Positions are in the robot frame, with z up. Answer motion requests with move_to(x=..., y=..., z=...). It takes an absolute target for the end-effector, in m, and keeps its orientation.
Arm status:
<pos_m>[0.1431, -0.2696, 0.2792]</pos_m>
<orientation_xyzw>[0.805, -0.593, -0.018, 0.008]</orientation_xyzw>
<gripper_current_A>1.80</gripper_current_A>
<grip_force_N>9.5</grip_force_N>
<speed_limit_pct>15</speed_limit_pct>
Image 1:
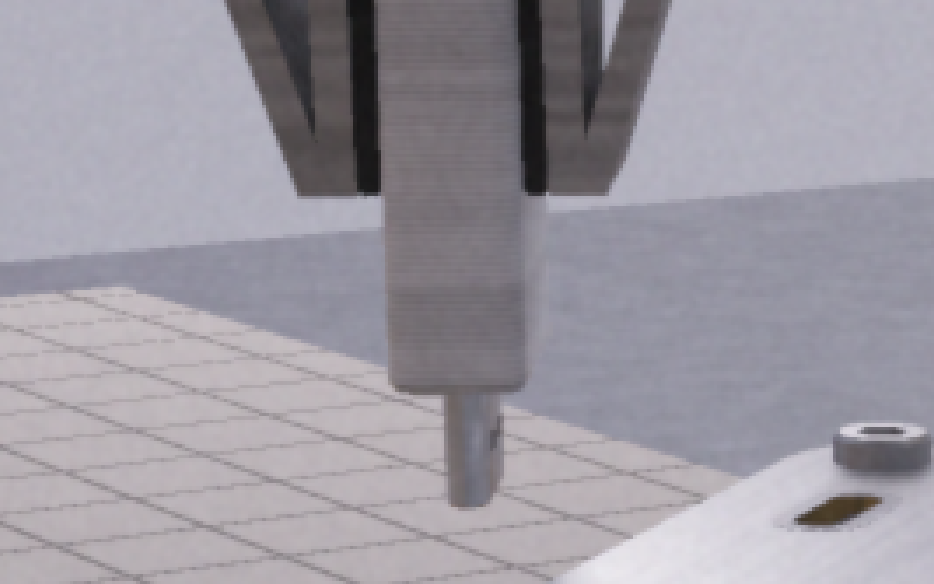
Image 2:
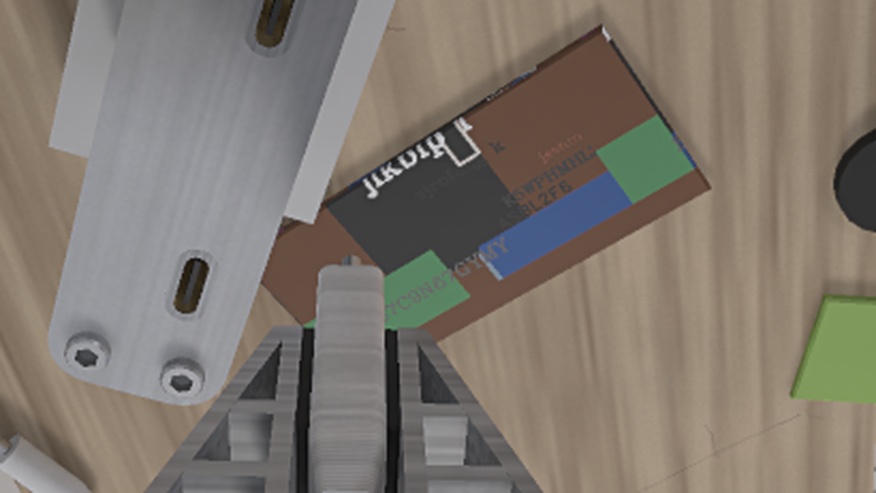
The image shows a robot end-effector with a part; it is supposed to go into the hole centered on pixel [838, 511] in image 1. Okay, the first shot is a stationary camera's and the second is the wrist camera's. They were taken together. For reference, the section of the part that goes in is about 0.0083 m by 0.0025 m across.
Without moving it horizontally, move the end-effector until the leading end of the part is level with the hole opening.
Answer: move_to(x=0.1431, y=-0.2696, z=0.2779)

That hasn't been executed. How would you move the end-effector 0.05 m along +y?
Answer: move_to(x=0.1431, y=-0.2196, z=0.2792)
